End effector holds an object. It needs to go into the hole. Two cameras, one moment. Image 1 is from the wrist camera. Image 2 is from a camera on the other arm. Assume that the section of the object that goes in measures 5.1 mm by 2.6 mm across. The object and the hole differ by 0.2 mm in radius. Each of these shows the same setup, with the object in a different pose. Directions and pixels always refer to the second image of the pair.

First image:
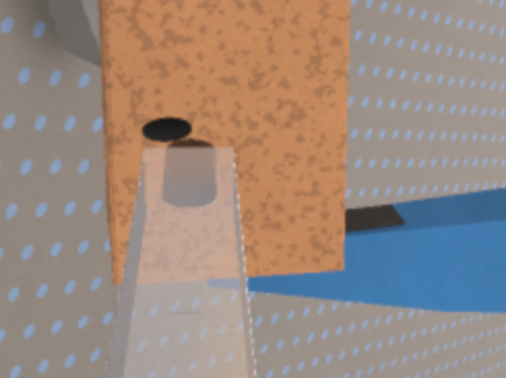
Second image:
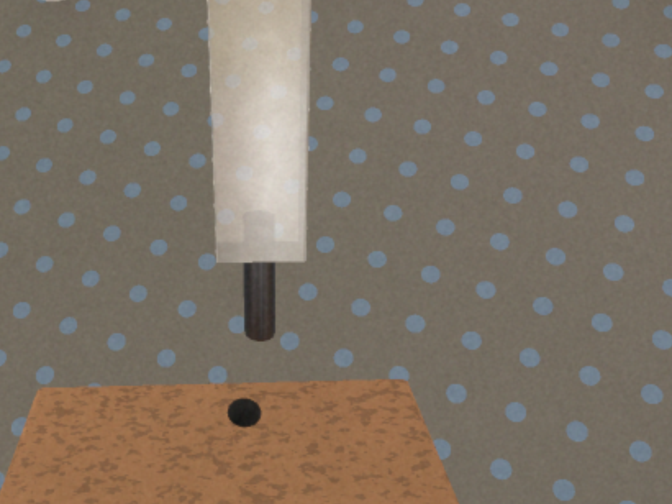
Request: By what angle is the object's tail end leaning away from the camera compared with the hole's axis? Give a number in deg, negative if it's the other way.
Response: 6.7
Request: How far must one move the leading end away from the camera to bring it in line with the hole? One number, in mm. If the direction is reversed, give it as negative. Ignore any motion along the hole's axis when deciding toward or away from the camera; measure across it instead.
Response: 2

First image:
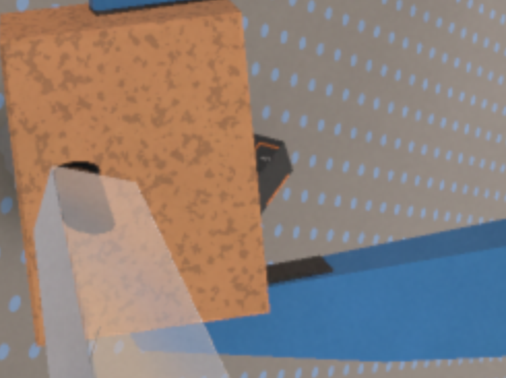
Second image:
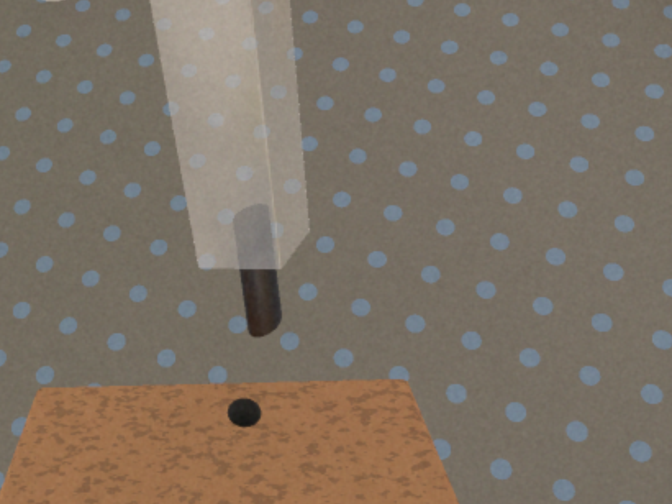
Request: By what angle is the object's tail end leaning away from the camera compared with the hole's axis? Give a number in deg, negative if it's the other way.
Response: -3.2
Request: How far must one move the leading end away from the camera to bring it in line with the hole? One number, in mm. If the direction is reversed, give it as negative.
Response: 0
